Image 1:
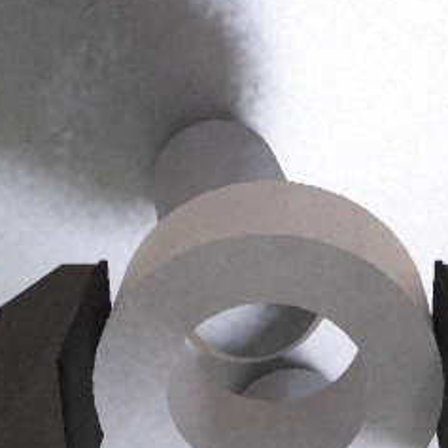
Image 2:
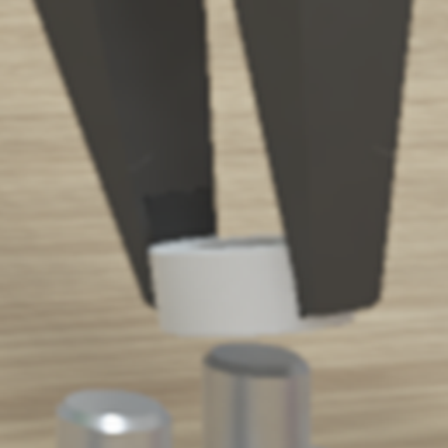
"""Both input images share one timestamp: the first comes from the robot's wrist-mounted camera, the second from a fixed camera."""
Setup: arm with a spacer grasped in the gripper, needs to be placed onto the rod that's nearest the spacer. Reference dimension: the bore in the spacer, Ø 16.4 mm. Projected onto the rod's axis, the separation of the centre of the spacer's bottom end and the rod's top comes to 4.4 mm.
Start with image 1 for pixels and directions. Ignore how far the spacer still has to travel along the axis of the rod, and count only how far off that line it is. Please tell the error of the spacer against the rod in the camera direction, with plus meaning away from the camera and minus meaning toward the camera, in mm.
+0.7 mm
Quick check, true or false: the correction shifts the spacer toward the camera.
True
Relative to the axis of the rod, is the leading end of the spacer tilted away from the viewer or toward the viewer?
Away
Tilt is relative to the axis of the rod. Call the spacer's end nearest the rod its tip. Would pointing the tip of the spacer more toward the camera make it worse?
No
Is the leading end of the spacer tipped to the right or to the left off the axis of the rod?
Right
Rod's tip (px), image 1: (255, 298)
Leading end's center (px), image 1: (272, 324)
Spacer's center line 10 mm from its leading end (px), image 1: (269, 383)
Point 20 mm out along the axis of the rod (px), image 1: (295, 417)
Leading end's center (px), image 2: (257, 325)
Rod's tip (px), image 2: (255, 354)
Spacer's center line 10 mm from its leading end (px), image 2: (248, 254)
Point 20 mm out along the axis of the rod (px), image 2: (255, 215)
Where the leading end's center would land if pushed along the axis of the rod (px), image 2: (257, 356)
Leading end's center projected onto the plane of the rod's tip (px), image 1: (264, 301)
